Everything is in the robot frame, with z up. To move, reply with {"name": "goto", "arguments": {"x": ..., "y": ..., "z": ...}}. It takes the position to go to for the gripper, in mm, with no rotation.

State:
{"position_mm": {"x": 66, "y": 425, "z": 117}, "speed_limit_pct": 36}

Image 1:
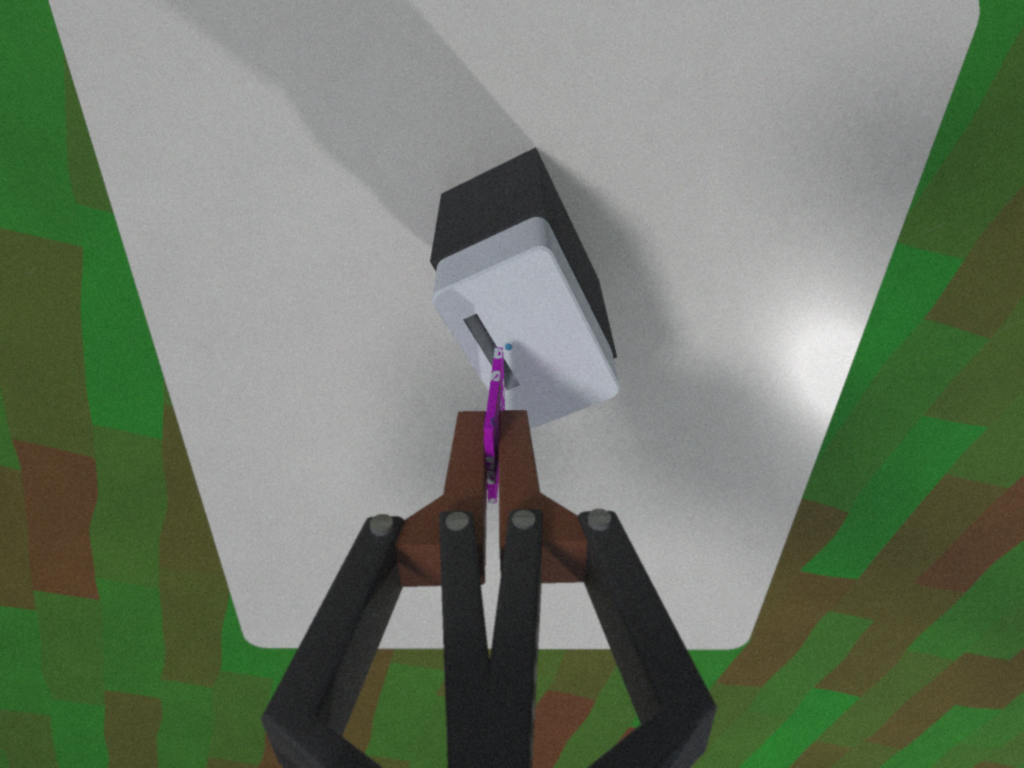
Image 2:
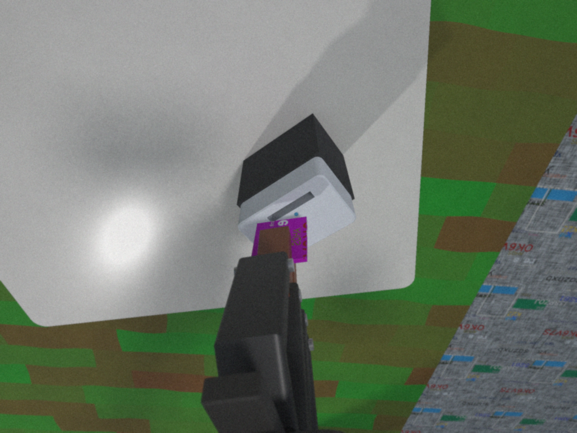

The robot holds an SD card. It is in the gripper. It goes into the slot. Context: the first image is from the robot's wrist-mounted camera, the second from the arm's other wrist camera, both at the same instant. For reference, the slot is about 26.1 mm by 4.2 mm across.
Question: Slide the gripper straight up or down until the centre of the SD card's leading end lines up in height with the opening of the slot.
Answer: {"name": "goto", "arguments": {"x": 66, "y": 425, "z": 109}}
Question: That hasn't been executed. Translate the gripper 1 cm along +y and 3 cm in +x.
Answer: {"name": "goto", "arguments": {"x": 96, "y": 435, "z": 117}}
